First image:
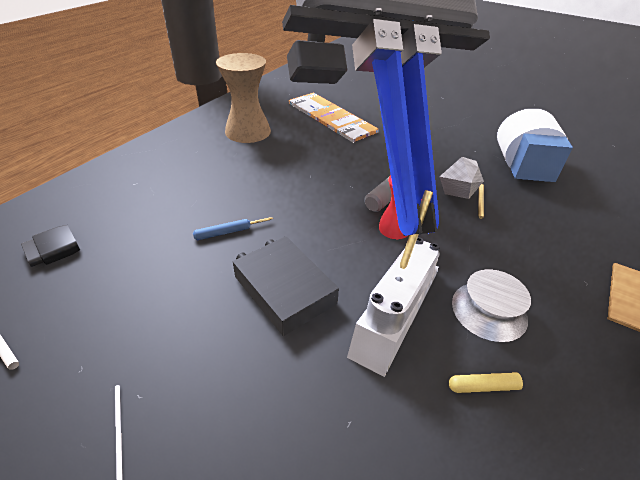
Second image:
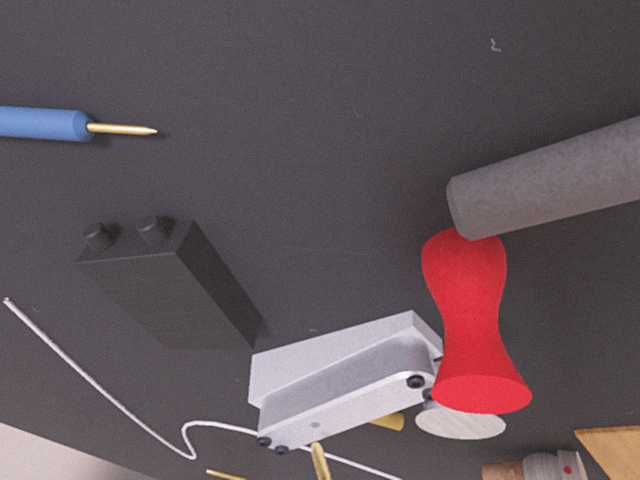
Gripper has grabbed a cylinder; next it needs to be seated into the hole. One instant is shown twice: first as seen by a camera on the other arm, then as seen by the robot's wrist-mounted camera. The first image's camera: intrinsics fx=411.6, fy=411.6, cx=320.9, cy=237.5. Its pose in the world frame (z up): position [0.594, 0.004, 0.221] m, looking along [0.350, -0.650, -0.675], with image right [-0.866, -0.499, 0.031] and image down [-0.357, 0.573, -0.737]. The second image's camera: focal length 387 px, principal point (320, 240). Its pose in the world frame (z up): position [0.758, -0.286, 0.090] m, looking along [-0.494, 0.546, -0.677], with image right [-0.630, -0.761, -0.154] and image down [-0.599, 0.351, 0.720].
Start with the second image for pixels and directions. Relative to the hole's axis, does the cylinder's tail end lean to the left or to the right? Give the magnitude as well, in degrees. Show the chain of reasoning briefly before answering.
Leading end at (315, 445)
10 mm back along its center line: (321, 467)
If it were straight, that would be at (315, 472)
The difference has a component of 6.7 px to the right
At about 2.59 px/mm, that's 6.7 / 2.59 = 2.6 mm
Its tail end leans asin(2.6 / 10) = 15° that way, so its leading end points to the left
=> 15° right
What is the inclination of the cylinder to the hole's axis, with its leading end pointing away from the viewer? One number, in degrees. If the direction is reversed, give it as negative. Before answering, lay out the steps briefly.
Leading end at (315, 445)
10 mm back along its center line: (321, 467)
If it were straight, that would be at (315, 472)
The difference has a component of 2.5 px toward the viewer
At about 1.03 px/mm, that's 2.5 / 1.03 = 2.4 mm
Its tail end leans asin(2.4 / 10) = 14° that way, so its leading end points away from the viewer
=> +14
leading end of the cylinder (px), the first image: (402, 268)
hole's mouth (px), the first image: (399, 279)
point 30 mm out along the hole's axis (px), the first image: (411, 237)
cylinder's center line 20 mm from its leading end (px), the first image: (413, 236)
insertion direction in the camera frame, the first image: [-0.13, 0.84, 0.53]
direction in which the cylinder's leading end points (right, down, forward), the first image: [-0.28, 0.94, 0.21]
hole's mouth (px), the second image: (315, 425)
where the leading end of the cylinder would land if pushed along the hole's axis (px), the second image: (315, 424)
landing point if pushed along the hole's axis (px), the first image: (399, 279)
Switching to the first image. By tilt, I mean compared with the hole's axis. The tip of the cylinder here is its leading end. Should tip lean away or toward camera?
away
